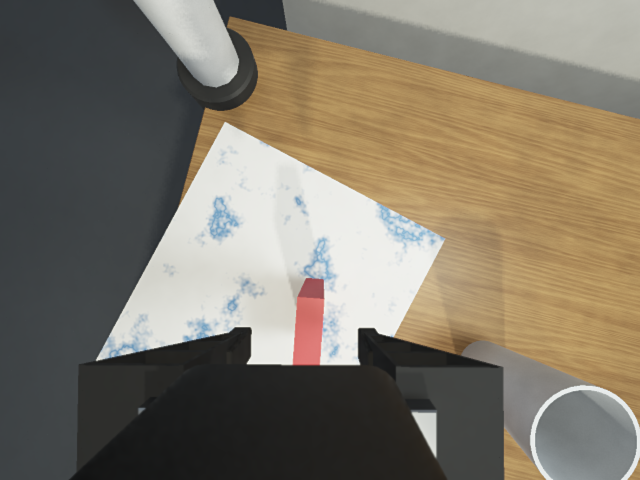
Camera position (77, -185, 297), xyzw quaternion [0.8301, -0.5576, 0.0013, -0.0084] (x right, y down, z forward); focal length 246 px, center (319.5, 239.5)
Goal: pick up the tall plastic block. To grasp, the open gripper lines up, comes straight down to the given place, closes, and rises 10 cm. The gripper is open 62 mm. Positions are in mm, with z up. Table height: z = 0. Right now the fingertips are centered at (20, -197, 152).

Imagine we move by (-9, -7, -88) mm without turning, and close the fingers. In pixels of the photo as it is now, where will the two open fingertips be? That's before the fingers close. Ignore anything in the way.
(281, 316) and (346, 316)

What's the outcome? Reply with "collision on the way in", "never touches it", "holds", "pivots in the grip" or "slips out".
holds

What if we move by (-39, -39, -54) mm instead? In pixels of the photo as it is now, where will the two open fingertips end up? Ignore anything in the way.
(297, 379) and (374, 380)

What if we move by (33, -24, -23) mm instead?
(312, 296) and (403, 296)

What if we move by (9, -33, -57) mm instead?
(313, 319) and (388, 319)

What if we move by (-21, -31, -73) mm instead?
(298, 345) and (368, 345)

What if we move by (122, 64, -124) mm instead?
(272, 171) and (328, 171)

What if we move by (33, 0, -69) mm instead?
(288, 275) and (360, 275)

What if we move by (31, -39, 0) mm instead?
(333, 318) and (439, 318)

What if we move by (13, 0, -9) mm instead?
(263, 317) and (362, 318)
